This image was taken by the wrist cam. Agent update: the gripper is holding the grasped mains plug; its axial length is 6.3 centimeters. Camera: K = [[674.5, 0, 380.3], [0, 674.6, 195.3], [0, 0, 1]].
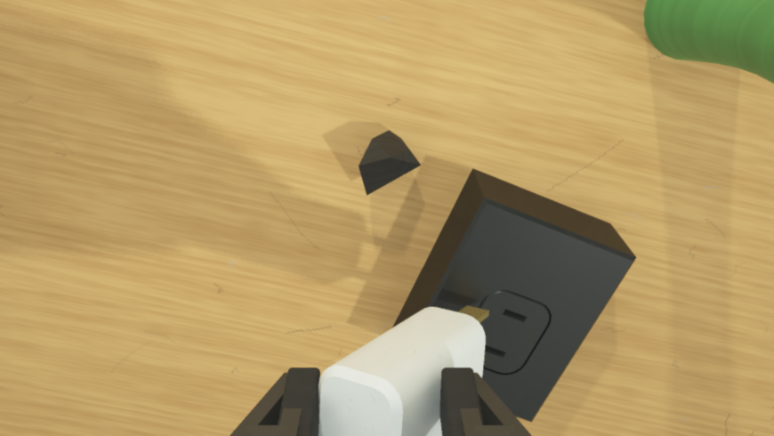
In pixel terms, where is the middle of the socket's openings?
[504, 333]
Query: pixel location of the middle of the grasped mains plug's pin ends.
[476, 332]
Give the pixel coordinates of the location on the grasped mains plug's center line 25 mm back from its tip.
[437, 364]
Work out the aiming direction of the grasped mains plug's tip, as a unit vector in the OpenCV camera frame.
[0.49, -0.12, 0.86]
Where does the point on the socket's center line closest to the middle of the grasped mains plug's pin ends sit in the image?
[506, 342]
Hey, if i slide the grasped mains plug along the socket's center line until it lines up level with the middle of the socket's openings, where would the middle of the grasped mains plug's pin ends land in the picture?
[474, 324]
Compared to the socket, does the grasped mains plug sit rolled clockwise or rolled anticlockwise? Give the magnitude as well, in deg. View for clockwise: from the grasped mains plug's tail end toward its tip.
23° anticlockwise
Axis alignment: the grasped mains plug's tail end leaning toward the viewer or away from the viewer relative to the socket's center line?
toward
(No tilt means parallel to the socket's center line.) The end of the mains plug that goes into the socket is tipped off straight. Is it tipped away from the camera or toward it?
away
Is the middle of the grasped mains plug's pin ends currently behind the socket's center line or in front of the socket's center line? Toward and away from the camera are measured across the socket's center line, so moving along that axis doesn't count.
in front
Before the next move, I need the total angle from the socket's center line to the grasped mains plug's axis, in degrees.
33
